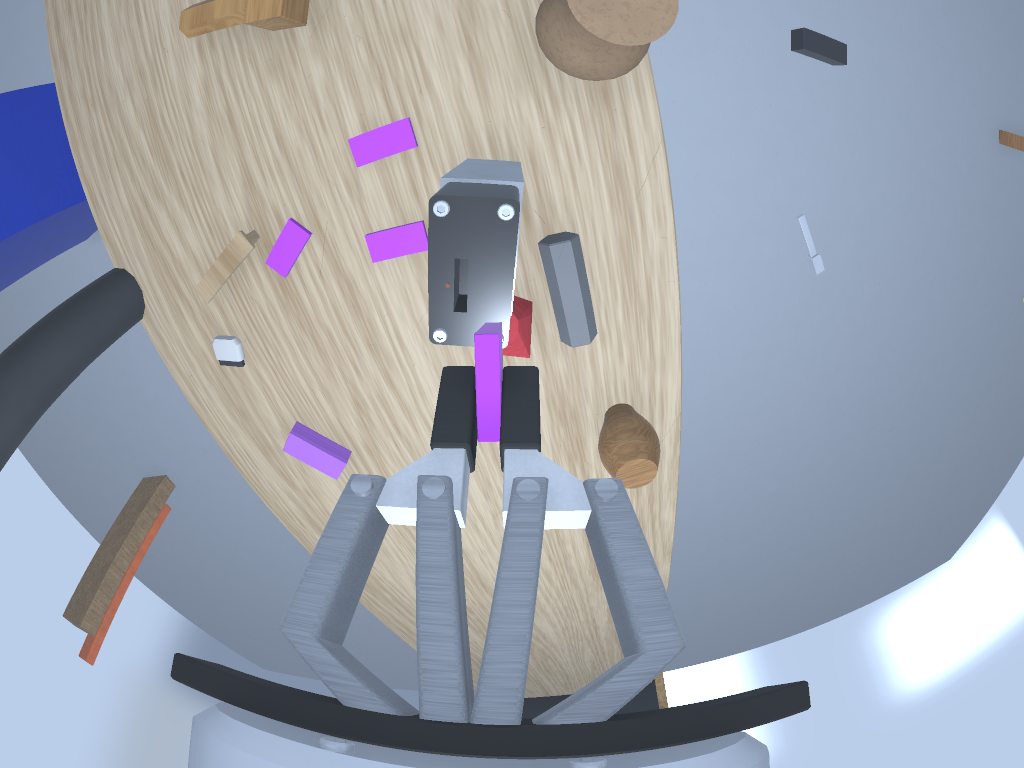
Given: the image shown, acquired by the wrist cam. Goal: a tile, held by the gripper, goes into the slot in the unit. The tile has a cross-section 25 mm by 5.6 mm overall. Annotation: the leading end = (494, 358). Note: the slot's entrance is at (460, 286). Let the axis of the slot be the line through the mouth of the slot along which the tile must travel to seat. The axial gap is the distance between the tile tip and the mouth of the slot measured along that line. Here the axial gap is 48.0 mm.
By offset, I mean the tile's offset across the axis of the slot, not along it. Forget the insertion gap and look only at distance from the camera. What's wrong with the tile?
Too far from the camera.
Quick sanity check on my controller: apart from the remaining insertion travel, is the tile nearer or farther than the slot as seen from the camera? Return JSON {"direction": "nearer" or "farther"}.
{"direction": "farther"}
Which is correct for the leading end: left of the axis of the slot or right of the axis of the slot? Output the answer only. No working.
Right
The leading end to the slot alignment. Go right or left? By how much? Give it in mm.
17.9 mm left
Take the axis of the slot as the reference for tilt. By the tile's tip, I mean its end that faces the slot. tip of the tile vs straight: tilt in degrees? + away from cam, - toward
+24°
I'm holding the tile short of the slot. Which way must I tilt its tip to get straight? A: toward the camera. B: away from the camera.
A
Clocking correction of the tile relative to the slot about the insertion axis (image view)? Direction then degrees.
CW 6 deg
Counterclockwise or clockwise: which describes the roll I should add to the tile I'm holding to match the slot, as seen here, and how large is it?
Clockwise, 6°.
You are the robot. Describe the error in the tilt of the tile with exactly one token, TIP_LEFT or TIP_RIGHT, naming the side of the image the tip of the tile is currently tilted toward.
TIP_RIGHT
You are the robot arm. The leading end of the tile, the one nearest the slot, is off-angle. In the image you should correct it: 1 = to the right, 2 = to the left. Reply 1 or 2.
2
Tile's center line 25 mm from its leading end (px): (492, 370)
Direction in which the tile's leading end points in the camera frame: [-0.01, -0.19, 0.98]
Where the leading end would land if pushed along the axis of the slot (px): (499, 302)
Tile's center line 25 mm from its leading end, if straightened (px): (491, 402)
